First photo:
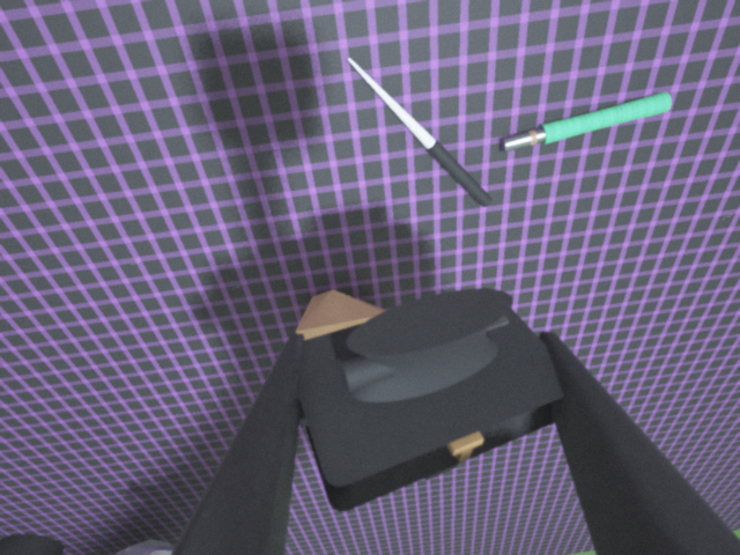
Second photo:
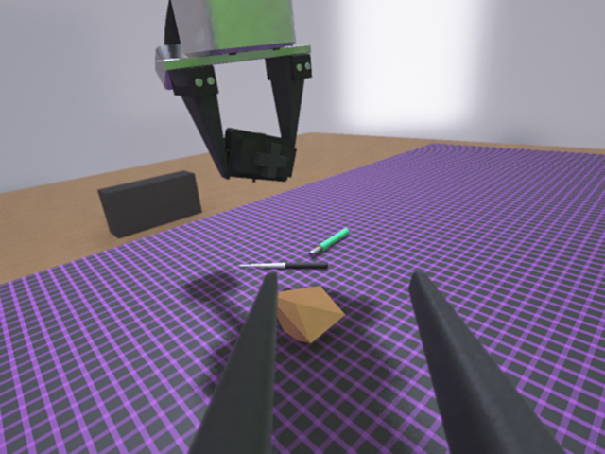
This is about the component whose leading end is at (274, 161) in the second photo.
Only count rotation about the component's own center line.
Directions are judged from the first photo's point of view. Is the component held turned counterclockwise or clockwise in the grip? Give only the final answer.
counterclockwise
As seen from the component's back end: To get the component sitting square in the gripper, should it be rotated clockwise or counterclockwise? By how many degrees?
clockwise, 21°
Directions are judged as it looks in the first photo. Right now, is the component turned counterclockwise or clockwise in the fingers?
counterclockwise
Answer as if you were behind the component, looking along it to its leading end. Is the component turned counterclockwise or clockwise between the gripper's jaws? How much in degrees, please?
counterclockwise, 21°
